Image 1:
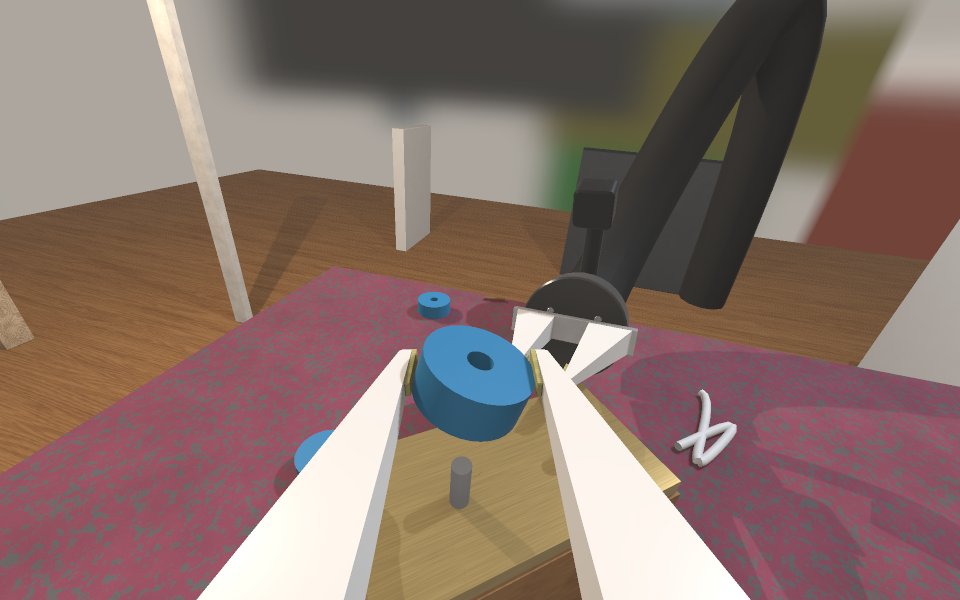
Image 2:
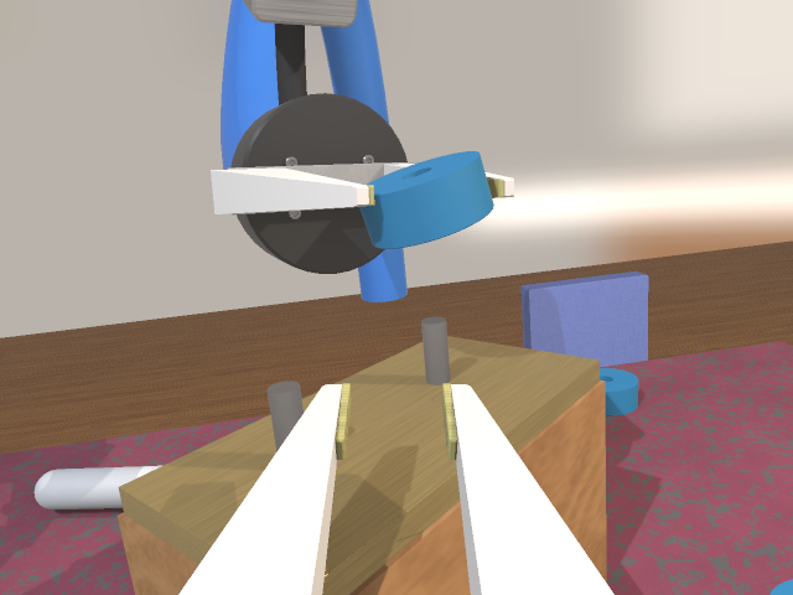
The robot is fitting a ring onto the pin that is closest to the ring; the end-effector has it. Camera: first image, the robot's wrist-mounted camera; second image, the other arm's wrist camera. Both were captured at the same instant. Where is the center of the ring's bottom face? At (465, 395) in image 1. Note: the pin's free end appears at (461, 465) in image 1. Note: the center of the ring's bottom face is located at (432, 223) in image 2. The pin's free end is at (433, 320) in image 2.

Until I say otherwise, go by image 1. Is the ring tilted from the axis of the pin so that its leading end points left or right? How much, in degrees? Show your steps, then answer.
Leading end at (465, 395)
10 mm back along its center line: (474, 374)
If it were straight, that would be at (467, 373)
The difference has a component of 7.4 px right
At about 2.98 px/mm, that's 7.4 / 2.98 = 2.5 mm
Its rear end leans asin(2.5 / 10) = 14° that way, so its leading end points left
=> left, 14 degrees
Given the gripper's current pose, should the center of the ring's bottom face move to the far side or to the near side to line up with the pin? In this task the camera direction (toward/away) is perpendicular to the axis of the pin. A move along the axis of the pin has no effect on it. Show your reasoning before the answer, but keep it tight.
Image 1: leading end at (465, 395), pin at (461, 465)
Image 2: leading end at (432, 223), pin at (433, 320)
Let g be the gap along the axis, d the offset away from image 1's camera, and s the offset to the right in image 1
s ≈ -0.3 mm
In image 1 it looks 22.2 mm out along the axis: 0.61 g + 0.79 d = 22.2
In image 2 it looks 29.3 mm out along the axis: 0.96 g - 0.25 d - 0.12 s = 29.3
Solving: g = 31.5 mm, d = 3.8 mm
=> near side
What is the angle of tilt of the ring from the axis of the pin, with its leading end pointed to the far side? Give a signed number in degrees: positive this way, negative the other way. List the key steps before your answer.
Leading end at (465, 395)
10 mm back along its center line: (474, 374)
If it were straight, that would be at (467, 373)
The difference has a component of 0.2 px to the far side
At about 1.95 px/mm, that's 0.2 / 1.95 = 0.1 mm
Its rear end leans asin(0.1 / 10) = 1° that way, so its leading end points to the near side
=> -1
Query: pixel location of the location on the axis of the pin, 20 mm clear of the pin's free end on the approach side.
(464, 427)
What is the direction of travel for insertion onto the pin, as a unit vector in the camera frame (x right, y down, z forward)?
[-0.06, 0.88, 0.47]
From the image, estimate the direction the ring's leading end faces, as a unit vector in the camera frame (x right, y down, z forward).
[-0.31, 0.84, 0.45]
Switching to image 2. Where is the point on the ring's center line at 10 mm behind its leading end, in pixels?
(422, 192)
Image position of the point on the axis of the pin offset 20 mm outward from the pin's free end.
(428, 259)
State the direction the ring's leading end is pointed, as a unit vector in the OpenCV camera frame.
[0.31, 0.89, 0.33]
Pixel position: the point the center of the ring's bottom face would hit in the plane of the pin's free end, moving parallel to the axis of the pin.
(439, 322)
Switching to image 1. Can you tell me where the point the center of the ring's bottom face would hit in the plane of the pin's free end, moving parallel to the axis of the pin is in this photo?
(461, 456)
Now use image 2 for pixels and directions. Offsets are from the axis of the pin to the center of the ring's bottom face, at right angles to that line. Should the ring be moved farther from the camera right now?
Yes
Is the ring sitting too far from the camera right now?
No
